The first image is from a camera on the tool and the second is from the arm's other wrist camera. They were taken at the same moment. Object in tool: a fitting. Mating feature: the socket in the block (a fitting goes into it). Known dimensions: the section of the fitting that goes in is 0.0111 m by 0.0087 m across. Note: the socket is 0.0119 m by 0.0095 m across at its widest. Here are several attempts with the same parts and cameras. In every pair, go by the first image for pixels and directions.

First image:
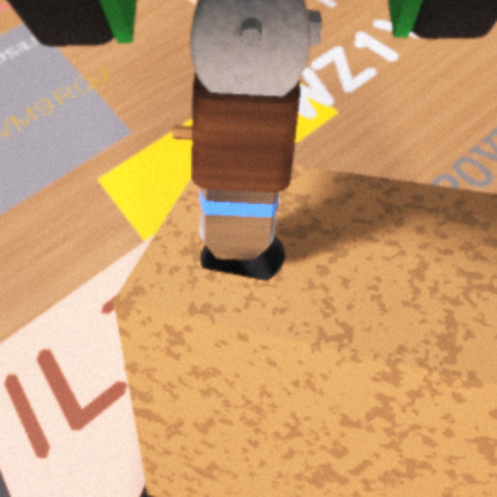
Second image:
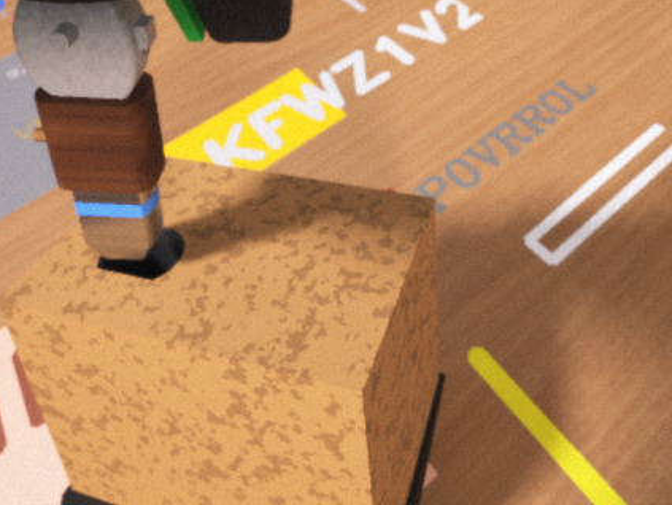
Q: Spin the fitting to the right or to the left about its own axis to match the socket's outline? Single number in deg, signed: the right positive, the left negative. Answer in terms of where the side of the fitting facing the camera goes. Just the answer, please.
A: -17

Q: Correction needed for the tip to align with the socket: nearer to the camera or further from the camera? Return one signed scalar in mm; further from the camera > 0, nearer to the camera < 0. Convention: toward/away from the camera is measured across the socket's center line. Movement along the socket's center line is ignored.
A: 1

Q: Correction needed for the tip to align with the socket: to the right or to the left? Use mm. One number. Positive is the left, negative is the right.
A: -1

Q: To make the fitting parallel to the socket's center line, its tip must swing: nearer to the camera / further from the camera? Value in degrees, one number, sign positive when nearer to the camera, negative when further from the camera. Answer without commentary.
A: 6

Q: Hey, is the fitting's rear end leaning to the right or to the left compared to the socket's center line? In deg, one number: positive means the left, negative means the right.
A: -6
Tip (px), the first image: (235, 249)
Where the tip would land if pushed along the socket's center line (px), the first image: (236, 262)

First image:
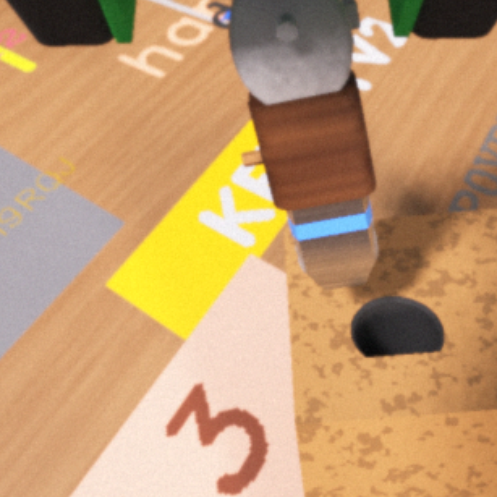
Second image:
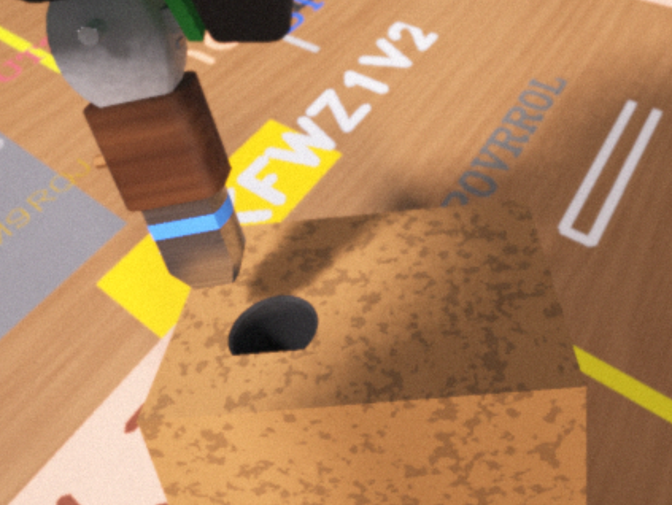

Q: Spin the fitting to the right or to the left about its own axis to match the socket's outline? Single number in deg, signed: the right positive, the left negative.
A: 0

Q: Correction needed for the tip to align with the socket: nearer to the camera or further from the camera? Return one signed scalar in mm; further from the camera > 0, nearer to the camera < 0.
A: -1

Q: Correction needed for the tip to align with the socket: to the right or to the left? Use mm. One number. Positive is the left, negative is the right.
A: -7

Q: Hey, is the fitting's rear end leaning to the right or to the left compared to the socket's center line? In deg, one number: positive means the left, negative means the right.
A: 6
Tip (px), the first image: (343, 277)
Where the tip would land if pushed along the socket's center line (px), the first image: (347, 324)
